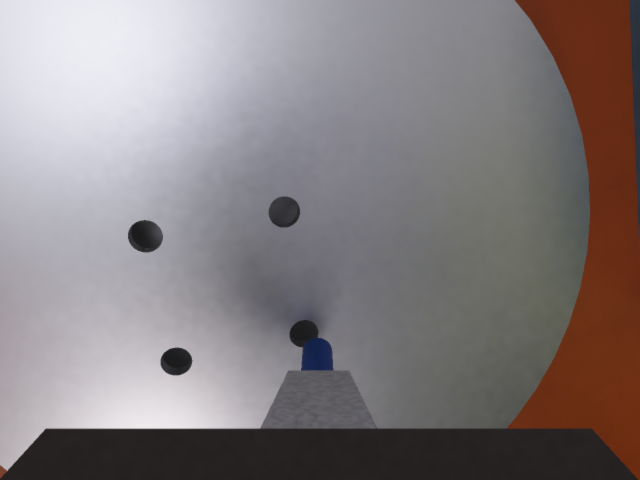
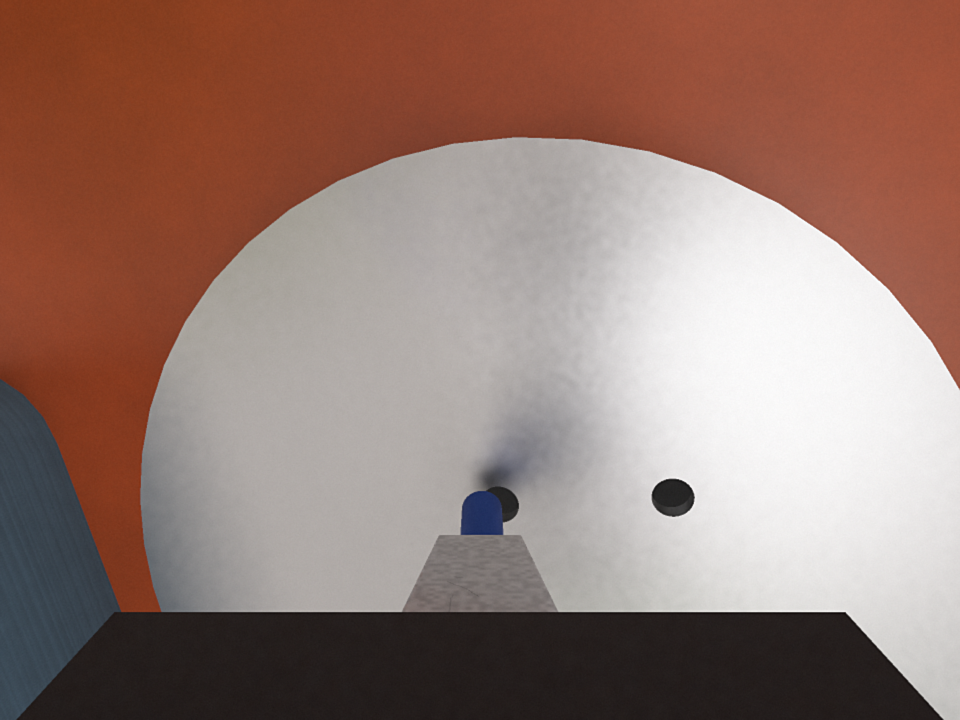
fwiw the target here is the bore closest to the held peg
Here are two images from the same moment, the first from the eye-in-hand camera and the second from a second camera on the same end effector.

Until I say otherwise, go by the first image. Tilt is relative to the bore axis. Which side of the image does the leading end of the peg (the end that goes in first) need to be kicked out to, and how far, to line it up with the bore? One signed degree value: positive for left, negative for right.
11°
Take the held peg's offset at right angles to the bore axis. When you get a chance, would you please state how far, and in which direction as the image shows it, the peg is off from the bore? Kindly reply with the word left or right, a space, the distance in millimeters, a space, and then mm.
right 2 mm
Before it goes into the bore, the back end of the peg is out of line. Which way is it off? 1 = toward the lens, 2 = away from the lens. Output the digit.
1
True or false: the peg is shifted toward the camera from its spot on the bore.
False
